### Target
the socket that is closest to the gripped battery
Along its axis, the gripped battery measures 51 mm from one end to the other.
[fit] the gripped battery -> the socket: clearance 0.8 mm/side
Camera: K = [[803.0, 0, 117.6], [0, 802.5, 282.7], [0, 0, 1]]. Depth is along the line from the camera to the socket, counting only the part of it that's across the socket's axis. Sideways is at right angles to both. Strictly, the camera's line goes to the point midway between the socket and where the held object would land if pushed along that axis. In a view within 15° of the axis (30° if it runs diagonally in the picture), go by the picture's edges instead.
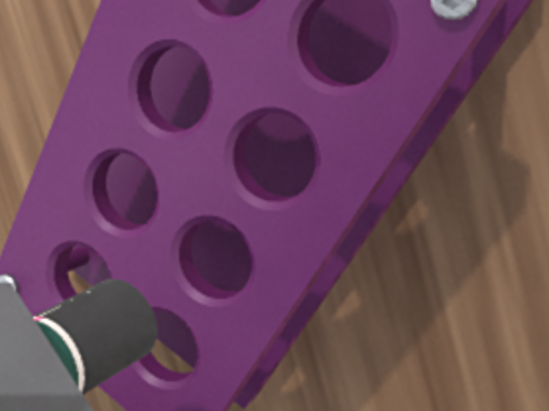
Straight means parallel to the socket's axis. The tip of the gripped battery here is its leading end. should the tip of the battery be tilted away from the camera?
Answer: yes
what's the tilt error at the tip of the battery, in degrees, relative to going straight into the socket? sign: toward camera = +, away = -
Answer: +7°
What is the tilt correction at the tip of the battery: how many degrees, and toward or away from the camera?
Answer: 7° away from the camera
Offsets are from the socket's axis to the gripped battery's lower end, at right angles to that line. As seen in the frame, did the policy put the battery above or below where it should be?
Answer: Below
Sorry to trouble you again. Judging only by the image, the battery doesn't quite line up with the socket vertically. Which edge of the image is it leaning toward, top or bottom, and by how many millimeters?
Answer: Bottom, 1.1 mm
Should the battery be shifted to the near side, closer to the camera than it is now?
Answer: Yes
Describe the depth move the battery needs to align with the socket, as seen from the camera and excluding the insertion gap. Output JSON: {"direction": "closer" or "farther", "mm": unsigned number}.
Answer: {"direction": "closer", "mm": 2.8}
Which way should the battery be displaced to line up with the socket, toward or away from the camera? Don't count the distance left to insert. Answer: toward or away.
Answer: toward
